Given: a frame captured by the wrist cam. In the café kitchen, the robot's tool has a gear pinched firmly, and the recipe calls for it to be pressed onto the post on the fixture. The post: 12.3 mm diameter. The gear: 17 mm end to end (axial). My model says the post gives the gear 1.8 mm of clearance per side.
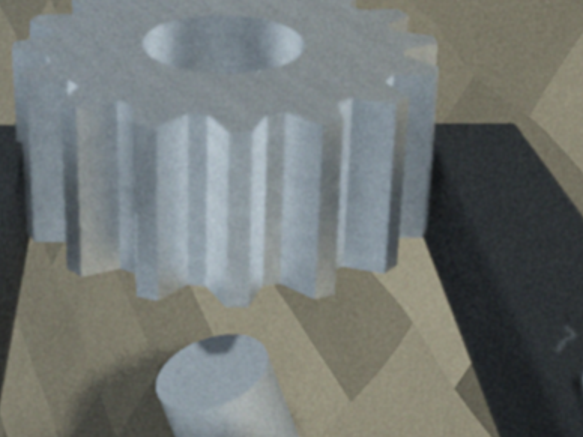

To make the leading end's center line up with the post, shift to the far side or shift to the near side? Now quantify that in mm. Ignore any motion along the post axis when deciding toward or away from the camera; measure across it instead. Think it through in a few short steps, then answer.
Leading end at (221, 196), post at (211, 371)
Gap along the axis ≈ 16.2 mm
Pushed straight on, it lands at (267, 322)
Its miss has a component of 25.4 px to the far side
Scale that way ≈ 5.38 px/mm
Offset = 25.4 / 5.38 = 4.7 mm
Answer: near side, 4.7 mm
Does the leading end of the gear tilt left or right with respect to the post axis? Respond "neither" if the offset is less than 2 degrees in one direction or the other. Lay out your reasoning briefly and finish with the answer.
Leading end at (221, 196)
10 mm back along its center line: (222, 108)
If it were straight, that would be at (190, 113)
The difference has a component of 31.7 px right
At about 9.94 px/mm, that's 31.7 / 9.94 = 3.2 mm
Its rear end leans asin(3.2 / 10) = 19° that way, so its leading end points left
Answer: left
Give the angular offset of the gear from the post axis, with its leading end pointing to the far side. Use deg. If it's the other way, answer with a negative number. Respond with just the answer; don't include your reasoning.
3
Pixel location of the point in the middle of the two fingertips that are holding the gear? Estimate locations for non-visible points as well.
(224, 175)
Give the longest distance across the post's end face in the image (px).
117 px
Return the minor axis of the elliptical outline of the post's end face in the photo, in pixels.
68 px
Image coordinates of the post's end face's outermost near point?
(222, 404)
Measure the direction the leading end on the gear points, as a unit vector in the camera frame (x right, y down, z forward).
[0.02, 0.93, 0.37]
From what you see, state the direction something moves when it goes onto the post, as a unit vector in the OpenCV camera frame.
[0.34, 0.88, 0.34]
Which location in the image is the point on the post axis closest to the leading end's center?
(160, 243)
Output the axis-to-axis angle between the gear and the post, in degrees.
19 degrees
